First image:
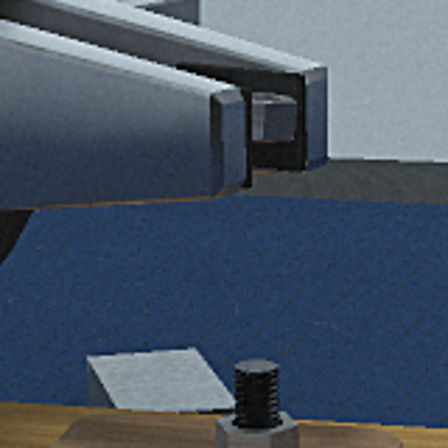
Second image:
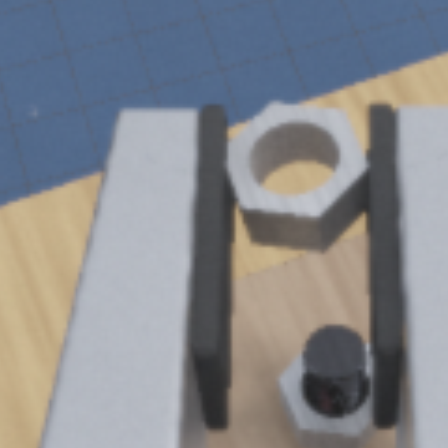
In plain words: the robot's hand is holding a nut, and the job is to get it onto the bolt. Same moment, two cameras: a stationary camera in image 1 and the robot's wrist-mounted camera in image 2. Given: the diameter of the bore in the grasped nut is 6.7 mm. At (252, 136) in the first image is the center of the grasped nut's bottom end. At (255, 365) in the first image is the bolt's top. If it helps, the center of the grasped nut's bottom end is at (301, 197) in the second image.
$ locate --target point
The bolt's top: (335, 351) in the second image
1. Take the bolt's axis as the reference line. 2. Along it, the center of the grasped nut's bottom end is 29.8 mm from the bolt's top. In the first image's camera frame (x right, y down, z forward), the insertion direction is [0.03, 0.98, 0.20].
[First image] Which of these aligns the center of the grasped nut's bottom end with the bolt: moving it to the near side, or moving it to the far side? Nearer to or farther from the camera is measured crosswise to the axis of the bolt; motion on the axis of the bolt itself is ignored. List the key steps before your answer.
The first image: bottom at (252, 136), bolt at (255, 365)
The second image: bottom at (301, 197), bolt at (335, 351)
Let g be the gap along the axis, d the offset away from the first image's camera, and s the offset to the right in the first image
s ≈ 0.1 mm
In the first image it looks 29.4 mm out along the axis: 0.96 g + 0.29 d = 29.4
In the second image it looks -2.4 mm across the axis (right is positive): -0.81 d - 0.58 s = -2.4
Solving: g = 29.8 mm, d = 2.9 mm
=> near side
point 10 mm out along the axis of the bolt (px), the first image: (254, 291)
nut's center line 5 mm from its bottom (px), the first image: (255, 97)
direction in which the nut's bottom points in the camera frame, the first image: [-0.08, 0.98, 0.16]
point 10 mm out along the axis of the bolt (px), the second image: (334, 300)
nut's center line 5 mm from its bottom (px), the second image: (294, 158)
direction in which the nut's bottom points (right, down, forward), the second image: [0.11, 0.60, 0.80]
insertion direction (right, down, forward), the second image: [0.01, 0.55, 0.84]
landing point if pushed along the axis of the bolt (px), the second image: (308, 367)
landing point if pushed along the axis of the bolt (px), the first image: (256, 359)
